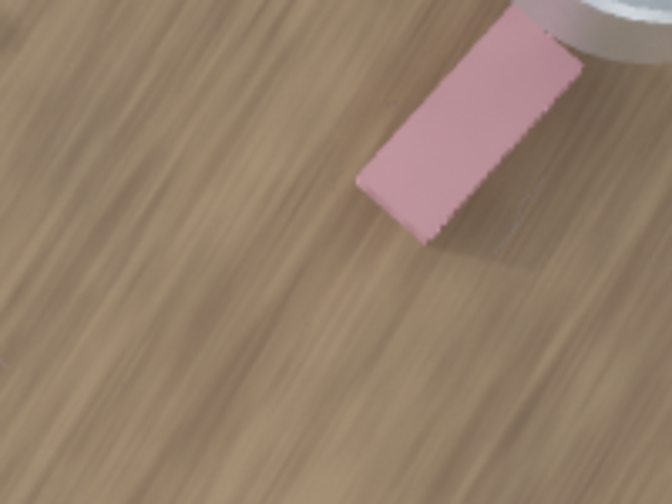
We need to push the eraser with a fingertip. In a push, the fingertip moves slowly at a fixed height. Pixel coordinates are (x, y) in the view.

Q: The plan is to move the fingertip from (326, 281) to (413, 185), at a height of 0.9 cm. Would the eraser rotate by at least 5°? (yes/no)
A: no
